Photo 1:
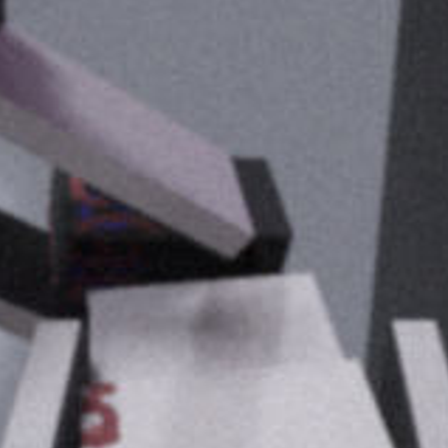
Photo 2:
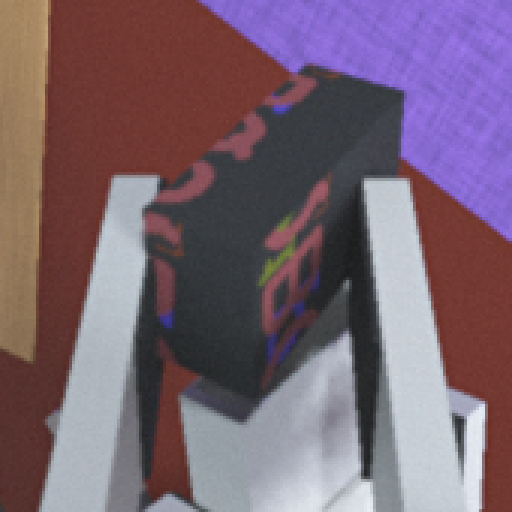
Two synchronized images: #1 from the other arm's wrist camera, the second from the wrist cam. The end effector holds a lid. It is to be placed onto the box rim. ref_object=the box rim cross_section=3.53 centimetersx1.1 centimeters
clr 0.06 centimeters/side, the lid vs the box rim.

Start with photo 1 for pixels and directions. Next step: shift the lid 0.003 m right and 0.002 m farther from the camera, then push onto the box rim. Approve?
No. Tilt the lid's rear end 10.7° farther from the camera, pivoting on its leading end. Twist it 9.3° clockwise, as seen from its rear end. Then make that move, and slide it straight on.
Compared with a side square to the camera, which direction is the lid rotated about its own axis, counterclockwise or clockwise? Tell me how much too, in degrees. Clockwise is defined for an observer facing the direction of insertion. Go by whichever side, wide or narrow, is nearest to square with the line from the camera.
17.7° counterclockwise
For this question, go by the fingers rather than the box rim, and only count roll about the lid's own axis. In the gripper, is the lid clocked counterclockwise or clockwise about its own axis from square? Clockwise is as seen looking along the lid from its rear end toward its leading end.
clockwise
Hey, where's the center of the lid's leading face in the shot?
(175, 267)
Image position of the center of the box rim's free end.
(202, 310)
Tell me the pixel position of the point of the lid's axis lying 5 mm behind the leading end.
(170, 247)
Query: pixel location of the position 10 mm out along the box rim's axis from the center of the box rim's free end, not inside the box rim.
(195, 276)
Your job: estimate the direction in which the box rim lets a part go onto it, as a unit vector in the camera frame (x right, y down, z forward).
[0.14, 0.48, -0.87]
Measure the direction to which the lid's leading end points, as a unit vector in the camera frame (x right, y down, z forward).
[0.19, 0.63, -0.76]
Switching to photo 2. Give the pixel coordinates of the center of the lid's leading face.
(281, 283)
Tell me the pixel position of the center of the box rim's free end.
(295, 339)
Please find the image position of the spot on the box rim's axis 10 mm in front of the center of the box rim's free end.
(289, 276)
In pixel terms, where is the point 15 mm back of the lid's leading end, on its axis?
(283, 192)
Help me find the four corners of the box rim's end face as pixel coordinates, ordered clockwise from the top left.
(178, 393), (339, 269), (398, 290), (240, 424)
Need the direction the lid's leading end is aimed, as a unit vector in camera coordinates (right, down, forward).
[-0.01, 0.88, 0.47]
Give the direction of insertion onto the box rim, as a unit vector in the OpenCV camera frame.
[0.09, 0.94, 0.33]
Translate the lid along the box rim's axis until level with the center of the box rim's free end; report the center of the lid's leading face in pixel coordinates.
(288, 354)
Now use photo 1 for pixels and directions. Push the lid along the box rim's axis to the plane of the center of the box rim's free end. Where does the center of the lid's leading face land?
(181, 304)
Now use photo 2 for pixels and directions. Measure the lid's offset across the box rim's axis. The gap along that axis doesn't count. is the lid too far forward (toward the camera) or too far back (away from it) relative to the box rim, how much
too far forward, 3 mm
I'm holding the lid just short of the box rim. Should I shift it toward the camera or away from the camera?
I should shift it away from the camera.
